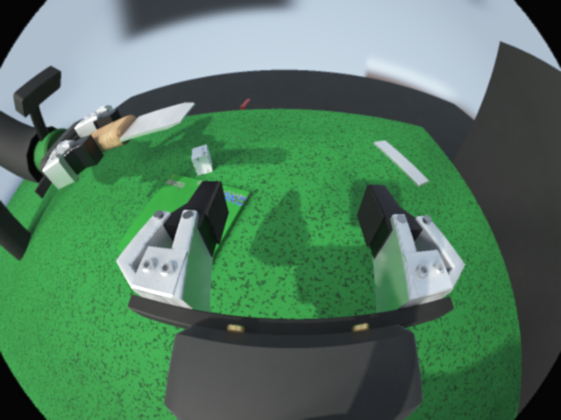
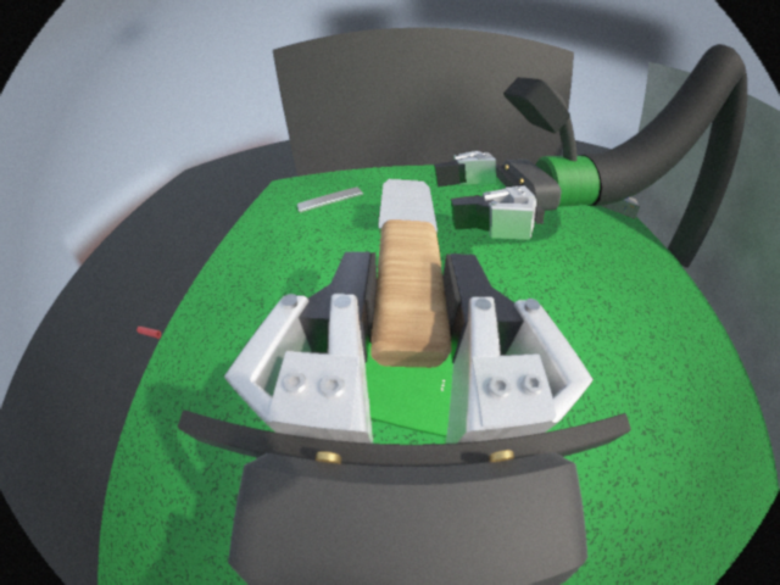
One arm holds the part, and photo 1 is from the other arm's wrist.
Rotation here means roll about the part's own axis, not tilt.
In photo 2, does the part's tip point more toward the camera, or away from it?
away
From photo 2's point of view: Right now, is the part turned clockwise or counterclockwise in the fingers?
clockwise
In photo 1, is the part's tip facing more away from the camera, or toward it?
toward
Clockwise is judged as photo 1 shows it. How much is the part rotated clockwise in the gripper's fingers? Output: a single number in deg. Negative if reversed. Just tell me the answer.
-3
